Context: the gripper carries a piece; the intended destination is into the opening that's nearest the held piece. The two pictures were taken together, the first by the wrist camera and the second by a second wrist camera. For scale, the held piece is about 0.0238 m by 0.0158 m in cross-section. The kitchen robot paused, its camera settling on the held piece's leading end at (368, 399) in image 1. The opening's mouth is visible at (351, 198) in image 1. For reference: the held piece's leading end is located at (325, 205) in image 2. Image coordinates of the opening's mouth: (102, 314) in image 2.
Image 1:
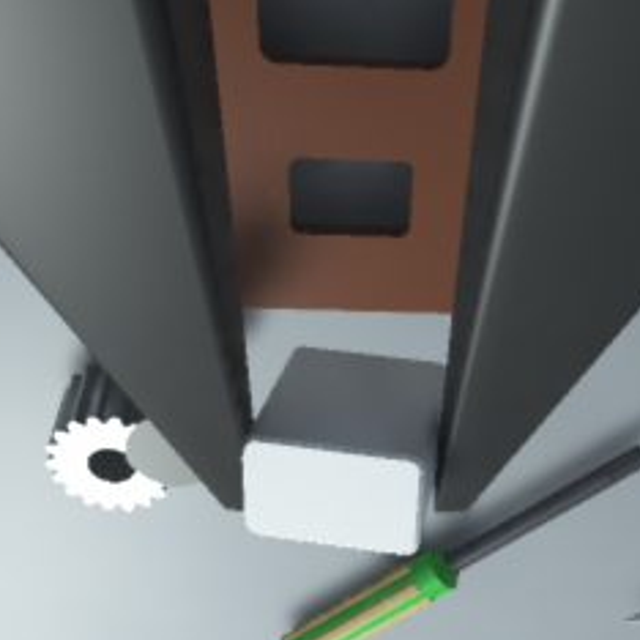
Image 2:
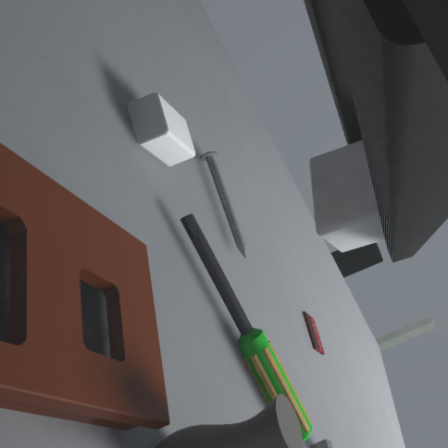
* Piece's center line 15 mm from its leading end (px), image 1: (349, 450)
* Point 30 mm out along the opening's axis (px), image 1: (351, 282)
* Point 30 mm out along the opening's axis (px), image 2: (205, 272)
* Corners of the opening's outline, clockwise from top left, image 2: (78, 265), (118, 286), (125, 363), (83, 348)
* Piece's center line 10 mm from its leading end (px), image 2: (358, 195)
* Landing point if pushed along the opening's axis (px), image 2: (92, 302)
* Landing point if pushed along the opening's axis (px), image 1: (363, 181)

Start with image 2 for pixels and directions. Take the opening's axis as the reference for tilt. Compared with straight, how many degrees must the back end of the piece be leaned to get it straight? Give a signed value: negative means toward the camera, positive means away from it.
+14.8°

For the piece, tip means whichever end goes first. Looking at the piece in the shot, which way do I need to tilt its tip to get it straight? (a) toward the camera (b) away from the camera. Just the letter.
a

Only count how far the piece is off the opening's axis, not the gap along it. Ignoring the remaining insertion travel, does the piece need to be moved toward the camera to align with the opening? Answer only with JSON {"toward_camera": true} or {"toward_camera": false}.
{"toward_camera": false}

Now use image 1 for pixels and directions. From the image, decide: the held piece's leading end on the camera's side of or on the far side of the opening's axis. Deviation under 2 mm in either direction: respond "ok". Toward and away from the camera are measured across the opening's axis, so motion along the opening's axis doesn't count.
Camera's side

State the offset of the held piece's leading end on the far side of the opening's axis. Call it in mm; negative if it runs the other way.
-3.8
